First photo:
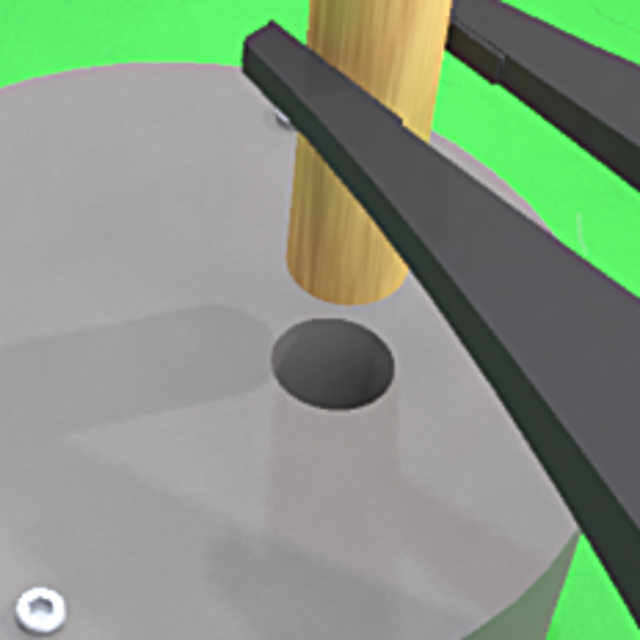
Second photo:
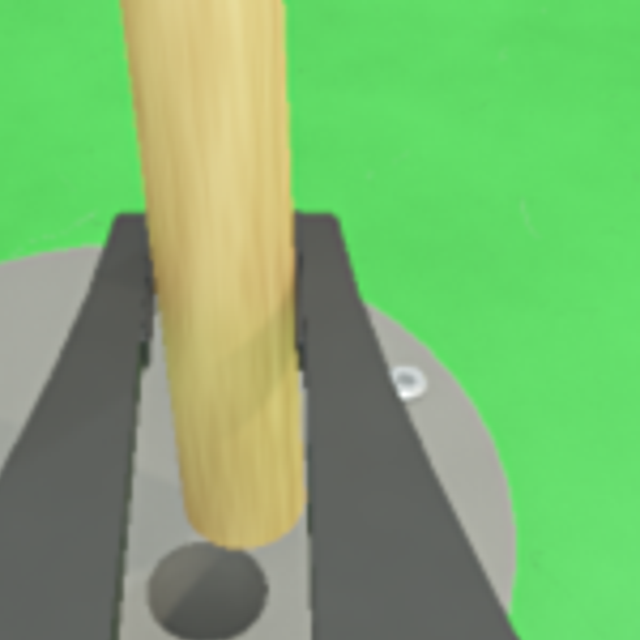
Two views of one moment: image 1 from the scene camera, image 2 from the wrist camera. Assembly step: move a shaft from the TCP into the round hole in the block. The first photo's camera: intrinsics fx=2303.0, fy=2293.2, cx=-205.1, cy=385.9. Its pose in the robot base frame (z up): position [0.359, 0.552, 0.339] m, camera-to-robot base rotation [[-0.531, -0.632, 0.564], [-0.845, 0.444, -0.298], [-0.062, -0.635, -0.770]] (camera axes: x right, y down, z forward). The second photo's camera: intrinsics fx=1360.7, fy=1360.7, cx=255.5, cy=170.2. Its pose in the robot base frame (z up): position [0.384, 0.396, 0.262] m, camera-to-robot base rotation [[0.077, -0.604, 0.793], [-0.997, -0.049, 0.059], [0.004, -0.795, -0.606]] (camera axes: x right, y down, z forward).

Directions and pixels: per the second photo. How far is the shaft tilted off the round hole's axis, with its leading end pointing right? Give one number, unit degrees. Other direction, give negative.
3

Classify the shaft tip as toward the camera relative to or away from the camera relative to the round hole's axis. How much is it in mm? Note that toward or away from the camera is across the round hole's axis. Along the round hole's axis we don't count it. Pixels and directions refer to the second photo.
away, 4.0 mm
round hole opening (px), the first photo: [332, 363]
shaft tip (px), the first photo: [347, 259]
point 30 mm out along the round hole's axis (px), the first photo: [363, 194]
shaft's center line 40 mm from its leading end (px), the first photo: [377, 16]
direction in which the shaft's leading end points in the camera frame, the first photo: [0.11, 0.61, 0.79]
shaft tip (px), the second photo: [243, 498]
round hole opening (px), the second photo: [207, 590]
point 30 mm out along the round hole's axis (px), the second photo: [202, 425]
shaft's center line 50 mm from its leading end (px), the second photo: [215, 168]
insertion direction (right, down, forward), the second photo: [0.00, 0.80, 0.61]
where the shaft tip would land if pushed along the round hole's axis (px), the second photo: [244, 562]
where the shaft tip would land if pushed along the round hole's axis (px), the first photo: [335, 326]

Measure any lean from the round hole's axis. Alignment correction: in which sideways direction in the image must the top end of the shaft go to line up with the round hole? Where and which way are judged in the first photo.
Right

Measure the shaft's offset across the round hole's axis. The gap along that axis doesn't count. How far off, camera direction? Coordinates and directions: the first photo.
6.1 mm too far from the camera.
